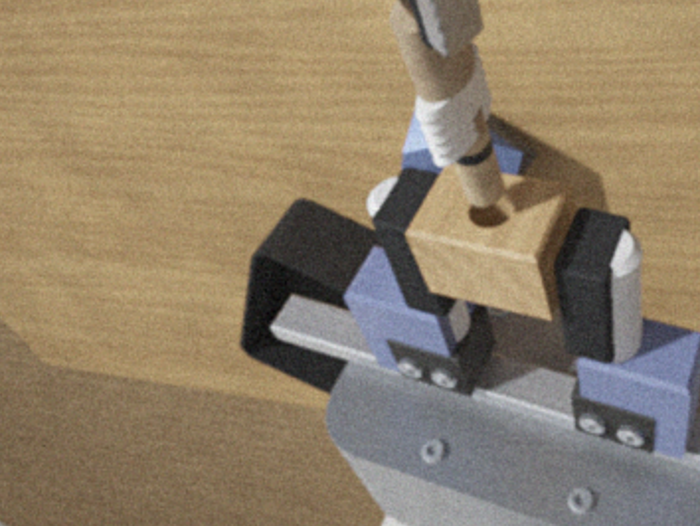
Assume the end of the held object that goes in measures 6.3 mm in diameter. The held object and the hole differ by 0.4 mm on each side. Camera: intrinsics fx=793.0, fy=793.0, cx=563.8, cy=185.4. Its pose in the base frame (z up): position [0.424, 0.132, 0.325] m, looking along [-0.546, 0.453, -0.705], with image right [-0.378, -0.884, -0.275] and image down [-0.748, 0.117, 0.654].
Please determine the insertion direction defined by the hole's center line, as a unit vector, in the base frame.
[-0.95, 0.30, -0.13]
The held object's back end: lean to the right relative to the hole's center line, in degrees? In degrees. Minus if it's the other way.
-1
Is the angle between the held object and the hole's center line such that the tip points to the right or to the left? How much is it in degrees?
1 degree right
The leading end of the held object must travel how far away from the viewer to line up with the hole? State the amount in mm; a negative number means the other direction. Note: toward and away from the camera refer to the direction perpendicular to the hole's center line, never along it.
0.0
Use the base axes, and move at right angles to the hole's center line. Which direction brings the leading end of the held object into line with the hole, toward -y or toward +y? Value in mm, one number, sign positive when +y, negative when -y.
0.0
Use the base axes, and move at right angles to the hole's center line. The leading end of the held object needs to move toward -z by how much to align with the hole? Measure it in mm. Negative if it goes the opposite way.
0.0
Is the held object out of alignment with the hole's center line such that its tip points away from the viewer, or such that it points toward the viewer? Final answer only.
away
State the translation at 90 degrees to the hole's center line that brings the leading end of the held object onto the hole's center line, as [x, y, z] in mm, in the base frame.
[0.0, 0.0, 0.0]
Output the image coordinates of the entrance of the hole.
(491, 209)
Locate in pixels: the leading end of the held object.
(486, 191)
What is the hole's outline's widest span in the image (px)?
45
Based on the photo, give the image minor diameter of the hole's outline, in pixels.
33
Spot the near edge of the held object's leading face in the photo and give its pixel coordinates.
(490, 206)
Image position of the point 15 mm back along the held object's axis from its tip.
(463, 125)
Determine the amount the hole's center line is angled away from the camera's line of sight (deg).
42
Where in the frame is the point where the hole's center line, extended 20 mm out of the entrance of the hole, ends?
(463, 118)
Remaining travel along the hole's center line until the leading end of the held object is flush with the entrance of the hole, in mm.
4.4 mm
